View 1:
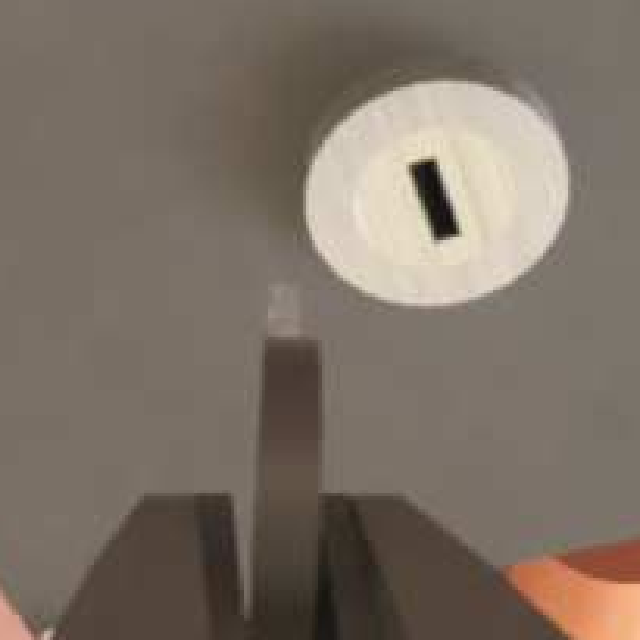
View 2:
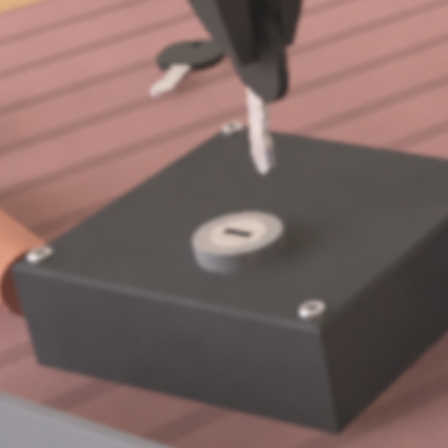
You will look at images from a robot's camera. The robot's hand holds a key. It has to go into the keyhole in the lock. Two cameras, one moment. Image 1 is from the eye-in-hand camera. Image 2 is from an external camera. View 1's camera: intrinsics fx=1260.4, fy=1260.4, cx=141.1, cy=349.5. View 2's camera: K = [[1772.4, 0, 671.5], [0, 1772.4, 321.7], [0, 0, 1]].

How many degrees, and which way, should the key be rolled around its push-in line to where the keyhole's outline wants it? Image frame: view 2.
24° counterclockwise.
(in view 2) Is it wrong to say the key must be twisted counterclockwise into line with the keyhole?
No
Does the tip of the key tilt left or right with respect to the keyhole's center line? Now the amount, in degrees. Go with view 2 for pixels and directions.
5 degrees left
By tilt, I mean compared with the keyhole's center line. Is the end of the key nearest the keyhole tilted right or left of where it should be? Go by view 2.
left
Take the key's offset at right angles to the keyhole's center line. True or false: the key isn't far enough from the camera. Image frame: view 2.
False
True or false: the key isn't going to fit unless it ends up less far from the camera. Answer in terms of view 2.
True
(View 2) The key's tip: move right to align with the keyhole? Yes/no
no
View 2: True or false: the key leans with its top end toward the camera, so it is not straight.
True
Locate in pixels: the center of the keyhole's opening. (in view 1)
(434, 200)
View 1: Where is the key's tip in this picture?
(283, 310)
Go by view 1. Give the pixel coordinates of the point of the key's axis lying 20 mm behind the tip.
(281, 427)
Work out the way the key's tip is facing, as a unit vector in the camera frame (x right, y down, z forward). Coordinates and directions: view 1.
[0.11, -0.43, 0.90]
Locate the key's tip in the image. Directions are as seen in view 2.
(264, 170)
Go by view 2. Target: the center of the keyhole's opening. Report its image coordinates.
(237, 233)
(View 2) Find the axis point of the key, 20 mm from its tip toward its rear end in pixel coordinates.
(260, 103)
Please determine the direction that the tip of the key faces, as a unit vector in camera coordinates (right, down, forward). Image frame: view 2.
[-0.09, 0.77, 0.63]
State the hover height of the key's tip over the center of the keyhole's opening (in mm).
11.5
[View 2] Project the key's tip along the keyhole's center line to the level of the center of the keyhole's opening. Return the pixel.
(272, 210)
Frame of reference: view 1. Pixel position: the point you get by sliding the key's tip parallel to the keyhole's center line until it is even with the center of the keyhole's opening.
(285, 236)
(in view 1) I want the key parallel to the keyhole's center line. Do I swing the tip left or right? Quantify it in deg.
1 degree right
